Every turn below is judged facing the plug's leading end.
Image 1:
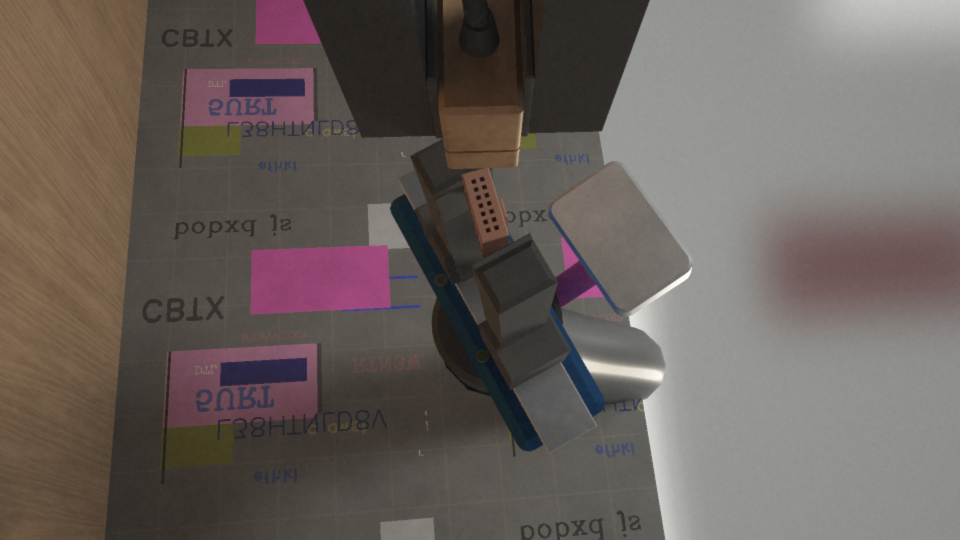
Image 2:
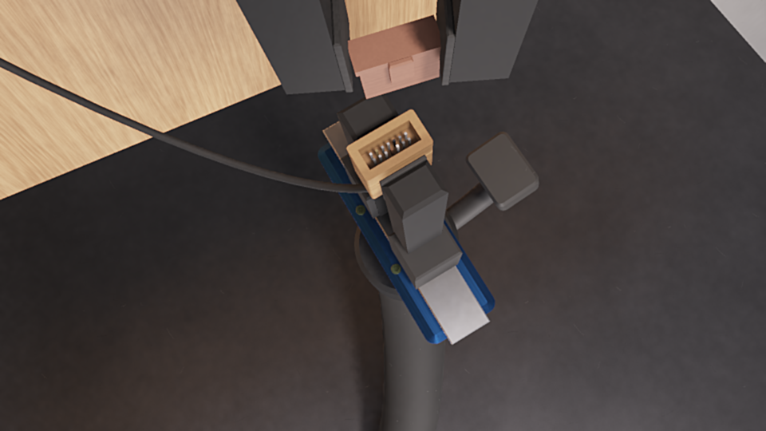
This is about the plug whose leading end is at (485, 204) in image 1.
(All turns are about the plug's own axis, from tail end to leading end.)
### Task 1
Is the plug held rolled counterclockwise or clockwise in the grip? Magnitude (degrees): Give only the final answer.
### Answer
12.9° clockwise

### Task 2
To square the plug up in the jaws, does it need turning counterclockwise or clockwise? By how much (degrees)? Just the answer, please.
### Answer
12.9° counterclockwise
